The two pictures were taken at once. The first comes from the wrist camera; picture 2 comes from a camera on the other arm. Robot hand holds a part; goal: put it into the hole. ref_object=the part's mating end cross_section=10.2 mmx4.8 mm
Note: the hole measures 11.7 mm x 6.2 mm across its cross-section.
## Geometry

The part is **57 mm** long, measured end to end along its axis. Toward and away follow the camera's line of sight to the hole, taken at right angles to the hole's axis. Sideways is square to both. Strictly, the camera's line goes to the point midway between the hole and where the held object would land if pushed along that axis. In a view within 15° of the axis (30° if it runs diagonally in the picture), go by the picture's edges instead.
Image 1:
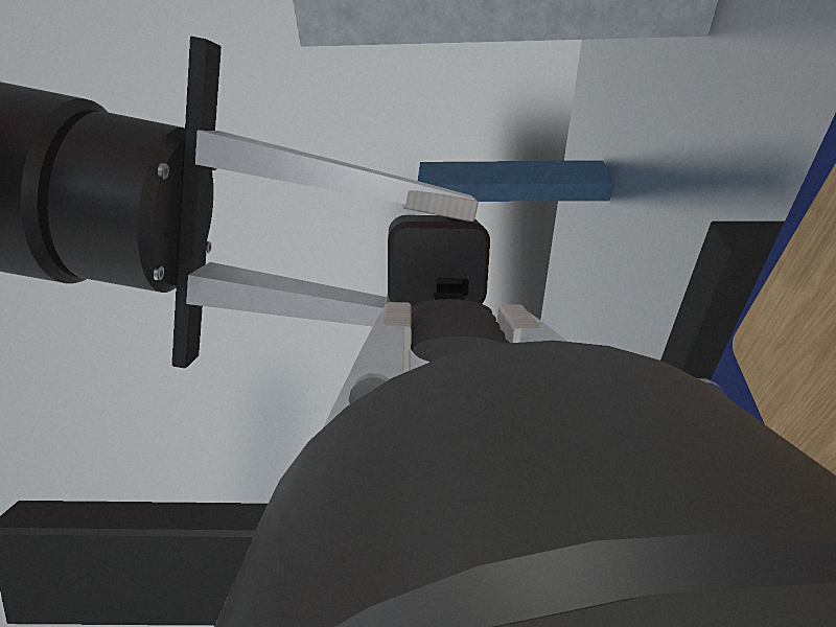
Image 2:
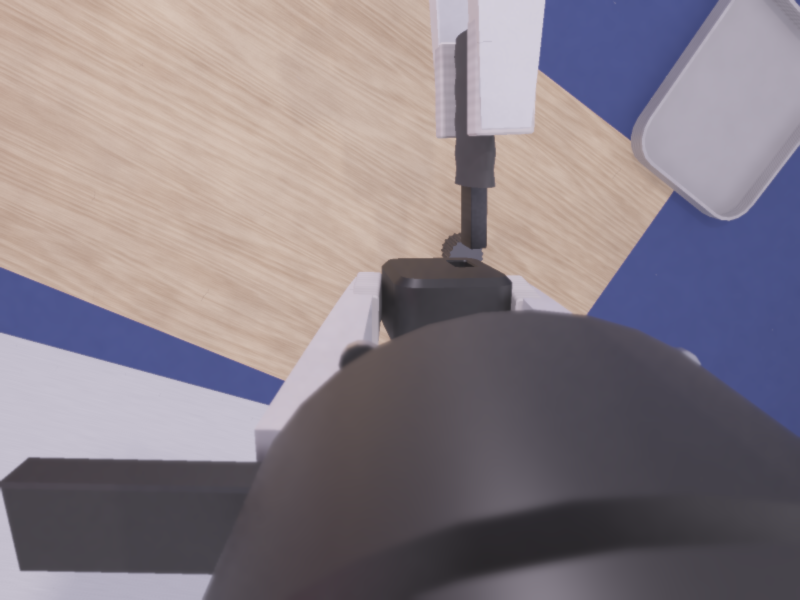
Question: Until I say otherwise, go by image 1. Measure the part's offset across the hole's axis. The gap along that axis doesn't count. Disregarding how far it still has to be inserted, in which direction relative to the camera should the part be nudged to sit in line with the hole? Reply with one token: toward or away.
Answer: toward
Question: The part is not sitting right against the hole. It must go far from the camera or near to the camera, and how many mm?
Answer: Near to the camera, by 1 mm.
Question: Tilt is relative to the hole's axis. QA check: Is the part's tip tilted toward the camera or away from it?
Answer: The tip is tilted 4° away from the camera.
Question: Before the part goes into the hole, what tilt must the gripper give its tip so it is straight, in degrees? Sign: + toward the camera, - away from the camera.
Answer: +4°
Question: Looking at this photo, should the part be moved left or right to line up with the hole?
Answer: It should be moved right.
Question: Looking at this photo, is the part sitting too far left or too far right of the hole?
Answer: It's sitting too far left.
